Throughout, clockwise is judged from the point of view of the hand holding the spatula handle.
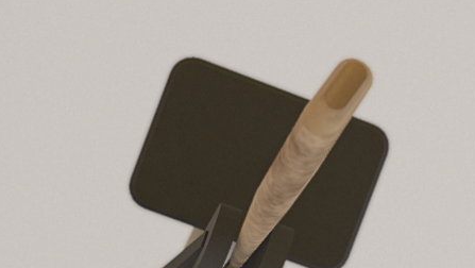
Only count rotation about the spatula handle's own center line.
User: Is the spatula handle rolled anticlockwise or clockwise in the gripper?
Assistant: Anticlockwise

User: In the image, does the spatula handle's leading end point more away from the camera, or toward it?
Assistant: Toward

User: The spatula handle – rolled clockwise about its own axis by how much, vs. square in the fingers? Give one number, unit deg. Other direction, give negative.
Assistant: -17
